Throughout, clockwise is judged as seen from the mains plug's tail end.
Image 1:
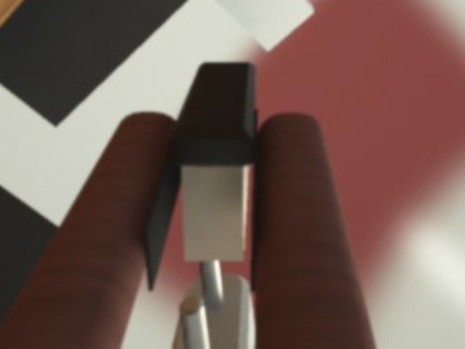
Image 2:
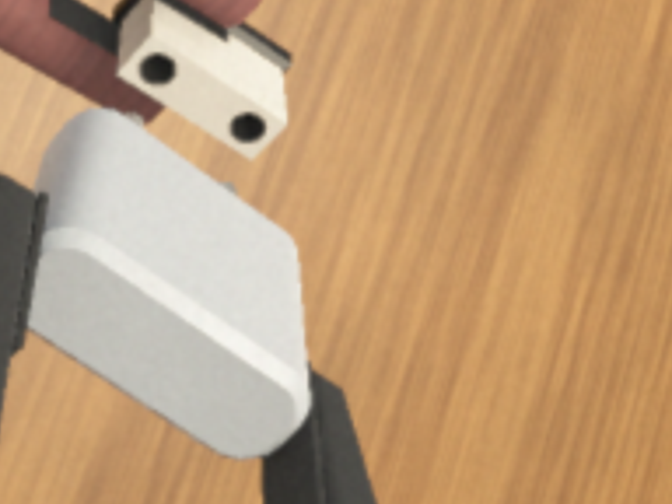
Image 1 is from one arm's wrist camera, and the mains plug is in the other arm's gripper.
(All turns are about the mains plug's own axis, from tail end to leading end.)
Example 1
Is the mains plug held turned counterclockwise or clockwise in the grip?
Counterclockwise
